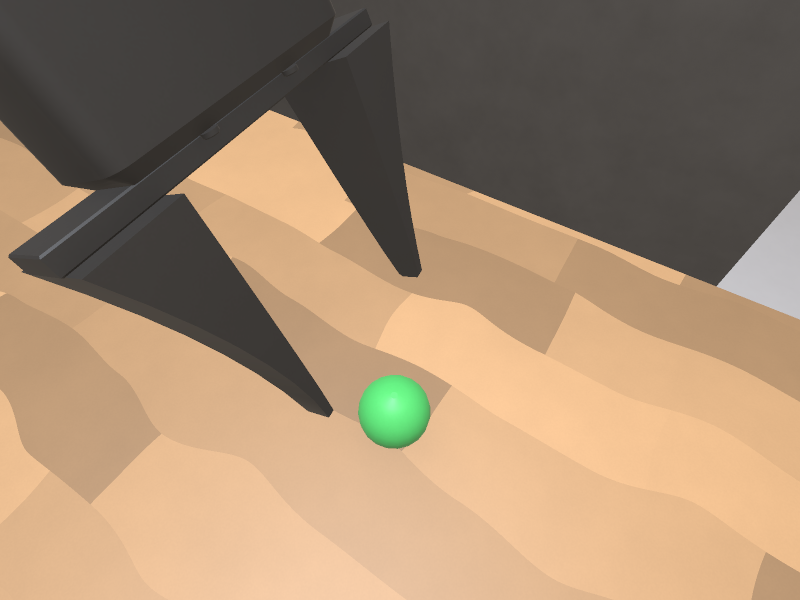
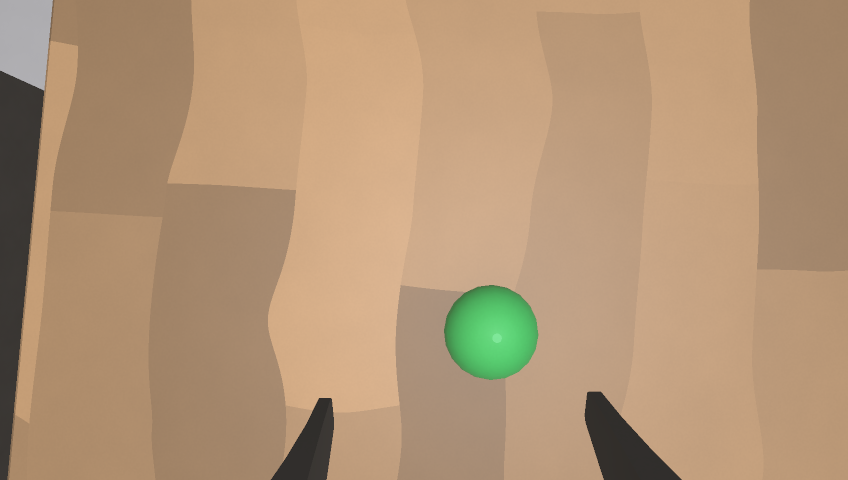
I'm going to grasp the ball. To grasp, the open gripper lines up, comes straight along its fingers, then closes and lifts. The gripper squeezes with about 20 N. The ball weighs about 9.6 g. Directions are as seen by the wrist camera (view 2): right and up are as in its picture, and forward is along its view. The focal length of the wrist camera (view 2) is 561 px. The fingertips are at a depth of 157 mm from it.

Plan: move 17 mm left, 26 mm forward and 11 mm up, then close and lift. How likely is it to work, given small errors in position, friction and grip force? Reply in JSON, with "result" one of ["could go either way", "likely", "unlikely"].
{"result": "unlikely"}

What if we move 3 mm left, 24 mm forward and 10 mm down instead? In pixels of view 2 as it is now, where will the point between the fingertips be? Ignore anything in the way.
(445, 414)

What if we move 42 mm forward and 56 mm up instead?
(452, 214)
